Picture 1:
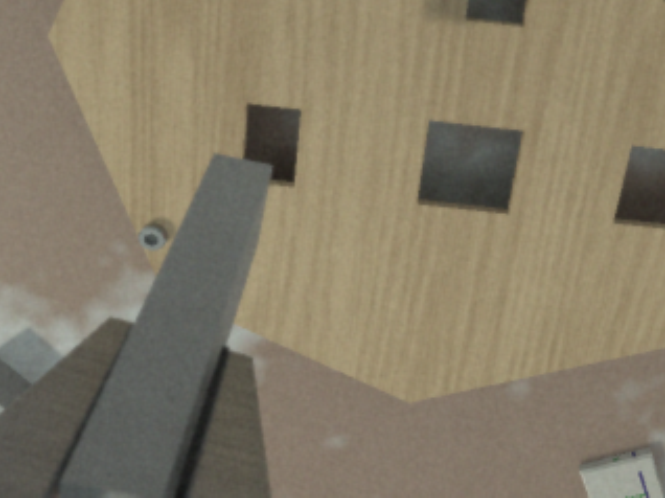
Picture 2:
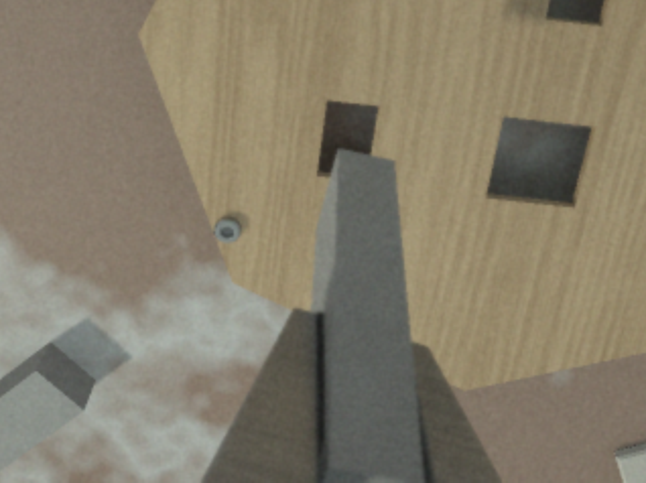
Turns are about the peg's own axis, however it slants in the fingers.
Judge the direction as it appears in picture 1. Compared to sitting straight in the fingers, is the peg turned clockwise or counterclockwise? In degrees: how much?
7 degrees counterclockwise
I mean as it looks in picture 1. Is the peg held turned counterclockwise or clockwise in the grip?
counterclockwise
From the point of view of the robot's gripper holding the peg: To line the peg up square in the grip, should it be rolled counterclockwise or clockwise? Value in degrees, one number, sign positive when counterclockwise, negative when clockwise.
-7
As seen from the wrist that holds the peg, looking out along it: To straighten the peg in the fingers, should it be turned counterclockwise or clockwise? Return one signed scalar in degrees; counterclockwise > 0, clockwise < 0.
-7
